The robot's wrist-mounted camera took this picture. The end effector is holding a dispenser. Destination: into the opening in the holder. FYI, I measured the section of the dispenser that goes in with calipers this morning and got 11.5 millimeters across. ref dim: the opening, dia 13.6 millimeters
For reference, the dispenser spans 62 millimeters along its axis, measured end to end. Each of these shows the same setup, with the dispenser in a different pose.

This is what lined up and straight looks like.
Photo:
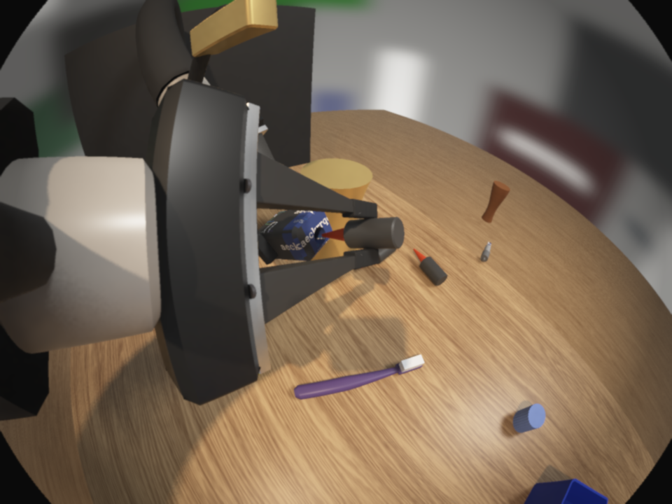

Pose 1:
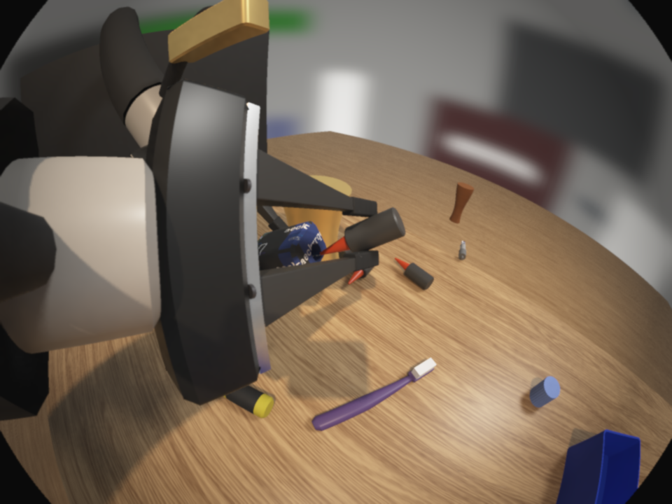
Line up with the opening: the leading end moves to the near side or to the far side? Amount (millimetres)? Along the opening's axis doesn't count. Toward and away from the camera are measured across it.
Near side, 4 mm
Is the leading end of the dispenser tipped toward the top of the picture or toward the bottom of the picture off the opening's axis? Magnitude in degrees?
Down, 11 deg

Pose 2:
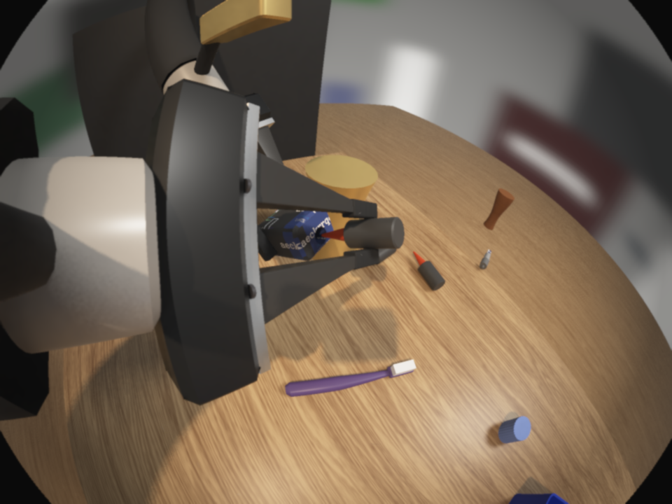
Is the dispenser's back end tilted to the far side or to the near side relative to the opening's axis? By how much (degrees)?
0 deg
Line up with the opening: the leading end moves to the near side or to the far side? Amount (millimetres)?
Near side, 2 mm
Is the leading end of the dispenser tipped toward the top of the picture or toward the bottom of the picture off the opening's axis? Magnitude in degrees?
Down, 4 deg

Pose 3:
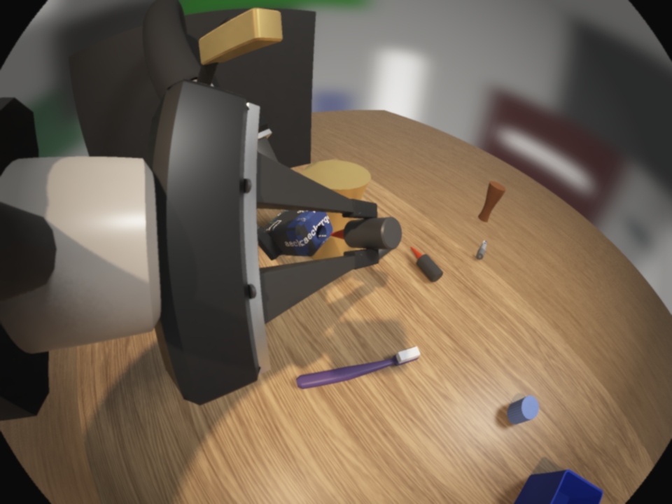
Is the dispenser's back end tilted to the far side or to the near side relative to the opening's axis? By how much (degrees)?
Near side, 15 deg
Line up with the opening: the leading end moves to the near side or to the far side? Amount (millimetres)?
0 mm
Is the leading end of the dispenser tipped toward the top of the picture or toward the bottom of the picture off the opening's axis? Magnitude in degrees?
0 deg
